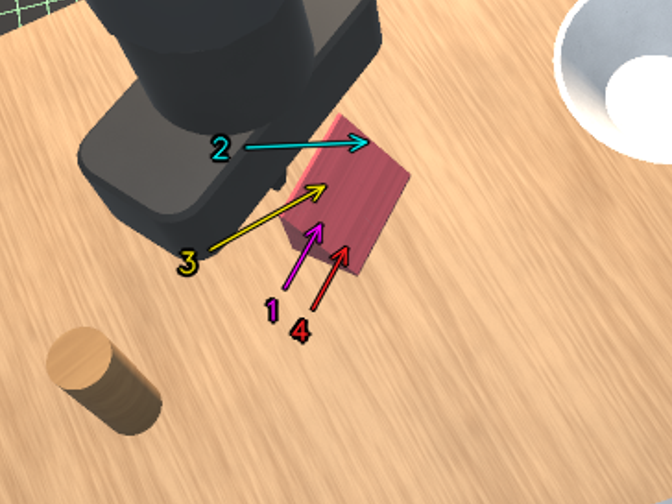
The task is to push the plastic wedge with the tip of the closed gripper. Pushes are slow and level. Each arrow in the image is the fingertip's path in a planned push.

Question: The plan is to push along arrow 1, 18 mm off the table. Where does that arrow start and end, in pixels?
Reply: From (285, 288) to (320, 225)

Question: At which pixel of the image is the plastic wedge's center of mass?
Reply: (340, 196)

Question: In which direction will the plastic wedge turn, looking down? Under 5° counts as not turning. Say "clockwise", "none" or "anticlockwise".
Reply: none
